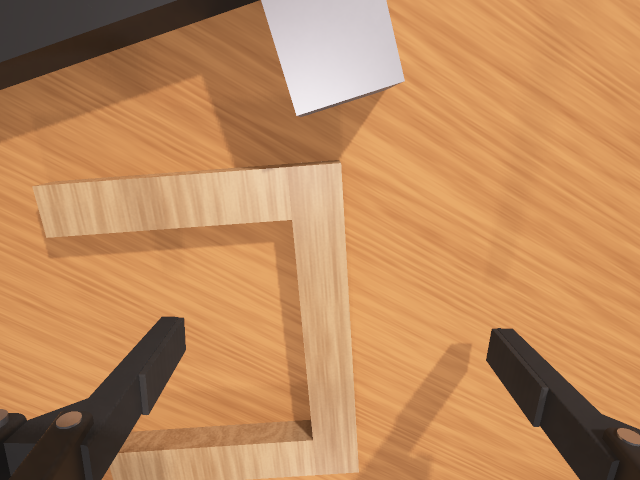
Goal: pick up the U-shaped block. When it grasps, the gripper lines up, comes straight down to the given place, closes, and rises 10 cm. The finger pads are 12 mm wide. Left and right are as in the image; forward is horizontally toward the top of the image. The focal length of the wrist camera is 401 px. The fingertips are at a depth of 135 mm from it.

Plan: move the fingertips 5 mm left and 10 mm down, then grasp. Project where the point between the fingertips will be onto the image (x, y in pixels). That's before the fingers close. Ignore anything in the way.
[321, 323]

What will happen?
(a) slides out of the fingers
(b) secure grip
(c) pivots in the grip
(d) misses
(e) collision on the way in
b
